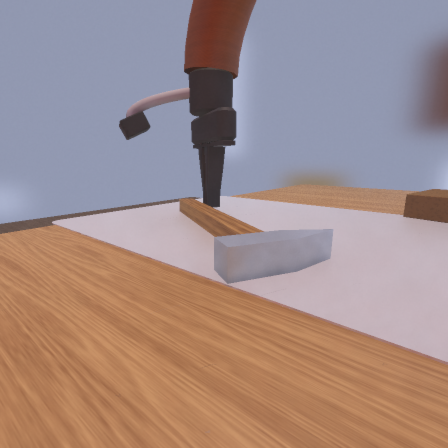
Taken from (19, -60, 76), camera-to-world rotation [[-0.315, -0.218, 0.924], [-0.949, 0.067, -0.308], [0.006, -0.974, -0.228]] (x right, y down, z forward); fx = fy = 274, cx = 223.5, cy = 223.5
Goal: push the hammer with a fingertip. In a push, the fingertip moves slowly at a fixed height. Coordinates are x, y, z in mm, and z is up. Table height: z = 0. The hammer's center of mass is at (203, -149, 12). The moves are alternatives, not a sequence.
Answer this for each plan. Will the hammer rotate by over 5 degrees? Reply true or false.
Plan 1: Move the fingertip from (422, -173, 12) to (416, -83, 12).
true
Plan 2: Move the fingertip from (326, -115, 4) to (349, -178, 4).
true
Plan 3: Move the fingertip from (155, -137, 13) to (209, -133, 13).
true
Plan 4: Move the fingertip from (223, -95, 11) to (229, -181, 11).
true
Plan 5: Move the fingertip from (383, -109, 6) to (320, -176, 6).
true
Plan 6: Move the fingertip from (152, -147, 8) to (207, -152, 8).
false
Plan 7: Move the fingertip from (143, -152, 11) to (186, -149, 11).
false
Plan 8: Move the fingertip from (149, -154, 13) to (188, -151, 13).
false
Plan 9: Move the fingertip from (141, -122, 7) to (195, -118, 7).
true
